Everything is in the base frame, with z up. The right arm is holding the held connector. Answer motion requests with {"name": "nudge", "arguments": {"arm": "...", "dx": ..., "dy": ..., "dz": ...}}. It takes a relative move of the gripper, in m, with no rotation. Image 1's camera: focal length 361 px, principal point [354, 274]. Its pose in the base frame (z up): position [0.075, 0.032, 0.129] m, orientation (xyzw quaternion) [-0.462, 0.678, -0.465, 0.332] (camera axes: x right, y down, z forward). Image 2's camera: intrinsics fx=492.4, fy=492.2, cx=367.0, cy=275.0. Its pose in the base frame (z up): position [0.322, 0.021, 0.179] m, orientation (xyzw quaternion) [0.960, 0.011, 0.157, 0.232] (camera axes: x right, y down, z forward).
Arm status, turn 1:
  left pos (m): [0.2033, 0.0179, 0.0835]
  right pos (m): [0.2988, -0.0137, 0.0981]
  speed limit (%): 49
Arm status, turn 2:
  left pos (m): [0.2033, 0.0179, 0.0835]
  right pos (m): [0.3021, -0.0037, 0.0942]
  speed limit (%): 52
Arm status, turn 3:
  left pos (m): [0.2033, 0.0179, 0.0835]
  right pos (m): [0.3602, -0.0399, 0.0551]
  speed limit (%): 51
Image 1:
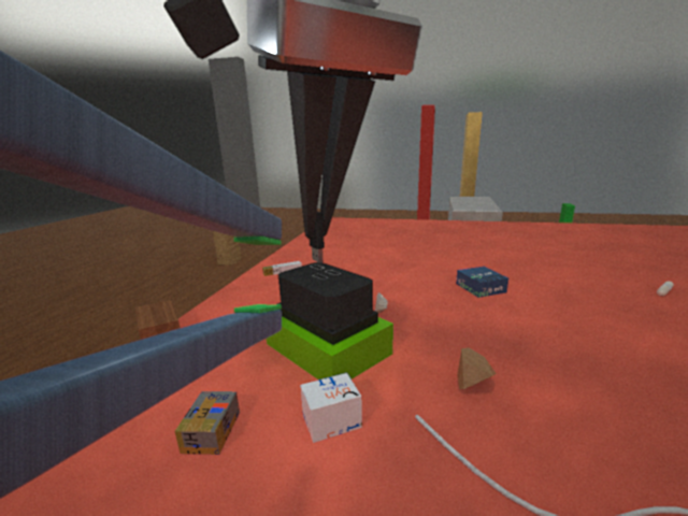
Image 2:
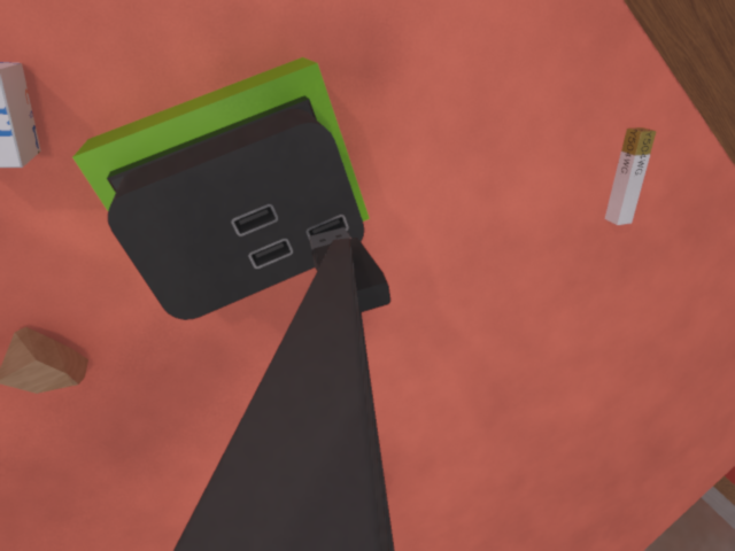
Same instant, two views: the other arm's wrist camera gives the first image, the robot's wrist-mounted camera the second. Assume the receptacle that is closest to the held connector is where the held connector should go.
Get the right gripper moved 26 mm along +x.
{"name": "nudge", "arguments": {"arm": "right", "dx": 0.0260, "dy": 0.0000, "dz": 0.0000}}
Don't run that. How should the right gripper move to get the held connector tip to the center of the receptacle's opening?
{"name": "nudge", "arguments": {"arm": "right", "dx": 0.0013, "dy": 0.0005, "dz": -0.0059}}
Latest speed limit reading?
51%
